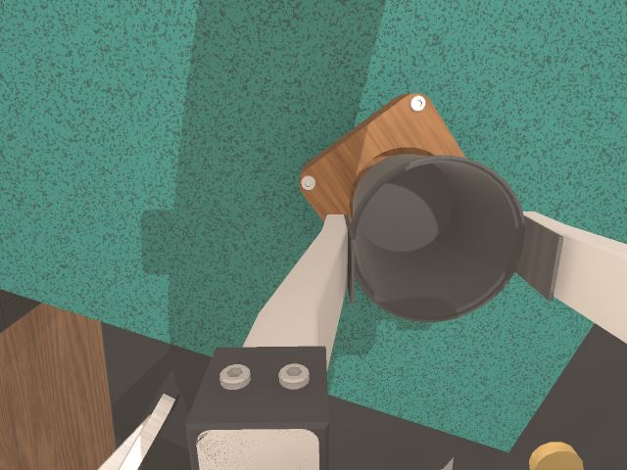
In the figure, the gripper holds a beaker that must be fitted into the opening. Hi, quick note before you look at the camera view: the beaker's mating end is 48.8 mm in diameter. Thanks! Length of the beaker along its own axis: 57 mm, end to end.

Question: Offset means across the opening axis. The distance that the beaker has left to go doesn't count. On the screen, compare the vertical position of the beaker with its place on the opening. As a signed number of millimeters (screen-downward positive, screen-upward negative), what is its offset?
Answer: +1.4 mm
